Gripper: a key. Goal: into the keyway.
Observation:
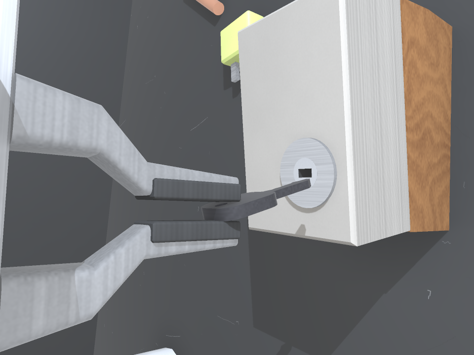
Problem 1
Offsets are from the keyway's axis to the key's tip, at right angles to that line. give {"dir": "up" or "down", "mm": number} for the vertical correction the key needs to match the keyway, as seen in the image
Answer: {"dir": "up", "mm": 3.5}
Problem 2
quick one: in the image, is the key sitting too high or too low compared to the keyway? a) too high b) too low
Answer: b
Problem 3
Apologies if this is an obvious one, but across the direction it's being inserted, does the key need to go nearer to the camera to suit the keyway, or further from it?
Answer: further
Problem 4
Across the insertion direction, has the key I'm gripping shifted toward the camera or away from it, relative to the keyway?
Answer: It has shifted toward the camera.
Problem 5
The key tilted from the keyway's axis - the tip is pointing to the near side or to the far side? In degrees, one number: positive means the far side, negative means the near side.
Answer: -5
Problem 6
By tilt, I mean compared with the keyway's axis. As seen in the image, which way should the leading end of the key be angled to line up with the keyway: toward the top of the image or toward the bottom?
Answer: bottom
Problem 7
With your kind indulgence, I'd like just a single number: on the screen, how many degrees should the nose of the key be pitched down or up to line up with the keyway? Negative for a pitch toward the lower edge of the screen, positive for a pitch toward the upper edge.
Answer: -9°
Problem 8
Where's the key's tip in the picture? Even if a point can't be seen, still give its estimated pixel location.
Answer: [308, 182]
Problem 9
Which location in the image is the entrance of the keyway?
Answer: [305, 173]
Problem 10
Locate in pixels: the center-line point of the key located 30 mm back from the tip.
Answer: [238, 205]
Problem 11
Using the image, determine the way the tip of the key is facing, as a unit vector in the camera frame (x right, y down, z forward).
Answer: [0.82, -0.23, 0.53]
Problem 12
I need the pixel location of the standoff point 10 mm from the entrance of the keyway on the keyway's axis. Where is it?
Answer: [286, 174]
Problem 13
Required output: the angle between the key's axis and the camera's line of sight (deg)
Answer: 47 deg
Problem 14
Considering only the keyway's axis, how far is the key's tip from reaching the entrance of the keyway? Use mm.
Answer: 11.1 mm
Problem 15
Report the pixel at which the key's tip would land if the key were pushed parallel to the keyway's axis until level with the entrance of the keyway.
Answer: [328, 180]
